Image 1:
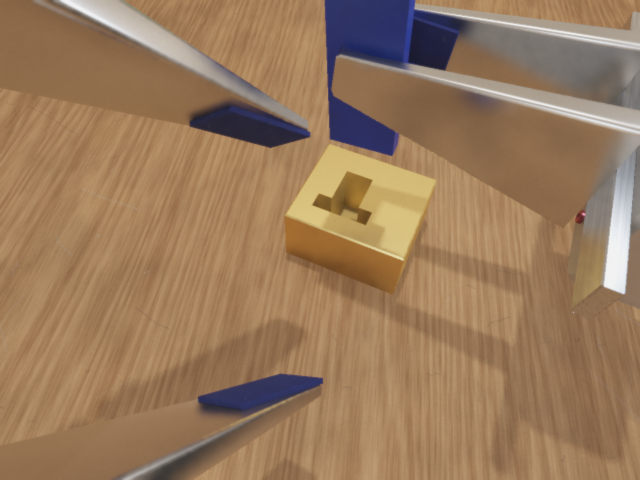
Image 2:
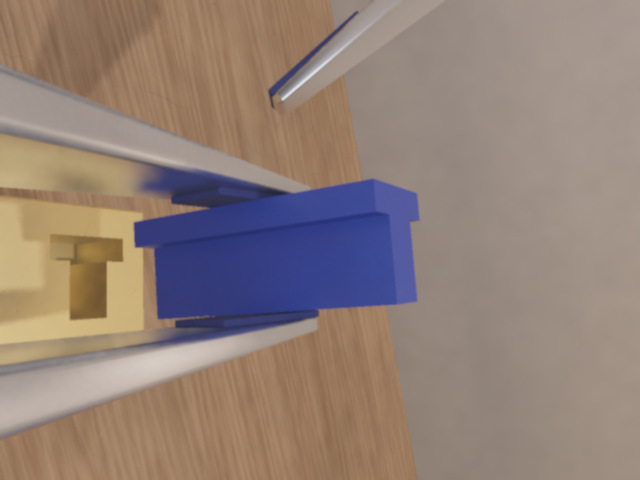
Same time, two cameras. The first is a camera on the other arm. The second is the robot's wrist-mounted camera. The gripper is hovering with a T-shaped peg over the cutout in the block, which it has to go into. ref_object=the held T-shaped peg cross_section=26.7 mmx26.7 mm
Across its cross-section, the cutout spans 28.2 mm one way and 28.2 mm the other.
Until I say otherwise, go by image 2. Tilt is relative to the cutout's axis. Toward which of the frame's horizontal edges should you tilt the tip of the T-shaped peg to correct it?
Toward the top edge
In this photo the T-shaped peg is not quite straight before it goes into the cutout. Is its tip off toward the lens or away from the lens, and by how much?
Toward the lens, 4°
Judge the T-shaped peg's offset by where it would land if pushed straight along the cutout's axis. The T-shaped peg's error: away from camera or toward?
Toward the camera.
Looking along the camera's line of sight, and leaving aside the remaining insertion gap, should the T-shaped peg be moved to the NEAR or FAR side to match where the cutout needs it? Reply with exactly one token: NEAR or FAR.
FAR
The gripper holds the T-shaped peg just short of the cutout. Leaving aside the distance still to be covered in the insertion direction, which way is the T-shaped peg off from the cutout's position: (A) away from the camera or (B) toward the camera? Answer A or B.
B
